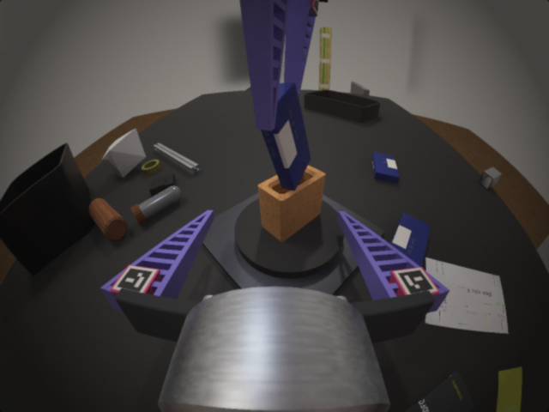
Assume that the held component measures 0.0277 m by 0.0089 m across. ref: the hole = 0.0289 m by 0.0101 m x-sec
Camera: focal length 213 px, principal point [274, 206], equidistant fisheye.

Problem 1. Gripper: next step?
Swing the held component's rear end 12 degrees right and 14 degrees away from the camera, pivoting on its tip. Roll it 20 degrees clockwise, as seen from its rear end. Move the held component 2 mm left. Then guide it straight in.
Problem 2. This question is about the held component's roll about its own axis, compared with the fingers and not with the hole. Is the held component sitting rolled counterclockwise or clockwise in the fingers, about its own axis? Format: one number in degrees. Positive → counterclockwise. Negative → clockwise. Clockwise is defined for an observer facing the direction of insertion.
-12
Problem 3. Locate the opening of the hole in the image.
[293, 179]
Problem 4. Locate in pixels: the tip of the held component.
[297, 172]
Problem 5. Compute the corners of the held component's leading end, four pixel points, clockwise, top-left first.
[298, 156], [311, 158], [295, 191], [281, 188]
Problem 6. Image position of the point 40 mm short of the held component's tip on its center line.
[281, 116]
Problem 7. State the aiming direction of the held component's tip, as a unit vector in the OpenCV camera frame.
[0.25, 0.57, 0.78]
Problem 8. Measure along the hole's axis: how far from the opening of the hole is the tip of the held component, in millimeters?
4 mm
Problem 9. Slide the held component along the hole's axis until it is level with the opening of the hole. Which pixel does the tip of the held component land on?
[296, 178]
